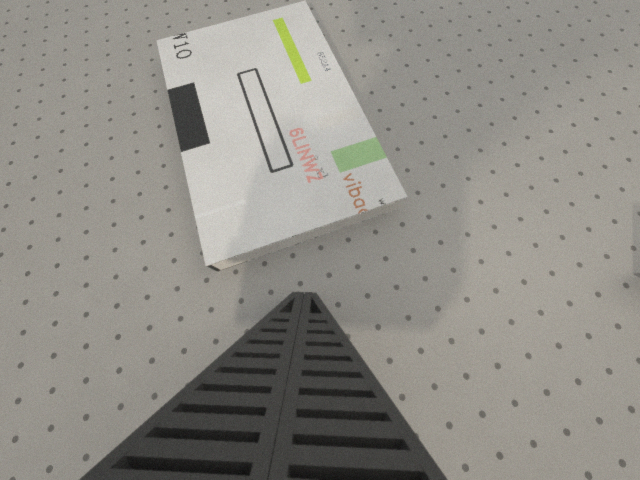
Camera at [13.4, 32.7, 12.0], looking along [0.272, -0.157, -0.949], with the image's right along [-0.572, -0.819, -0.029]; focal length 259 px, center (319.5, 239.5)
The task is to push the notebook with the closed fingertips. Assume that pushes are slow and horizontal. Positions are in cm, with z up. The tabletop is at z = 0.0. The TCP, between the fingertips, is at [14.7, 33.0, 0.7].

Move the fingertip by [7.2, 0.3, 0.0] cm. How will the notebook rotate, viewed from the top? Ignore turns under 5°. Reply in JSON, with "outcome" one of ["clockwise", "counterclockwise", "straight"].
{"outcome": "clockwise"}

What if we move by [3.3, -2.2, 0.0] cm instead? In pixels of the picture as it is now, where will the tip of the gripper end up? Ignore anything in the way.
[303, 218]
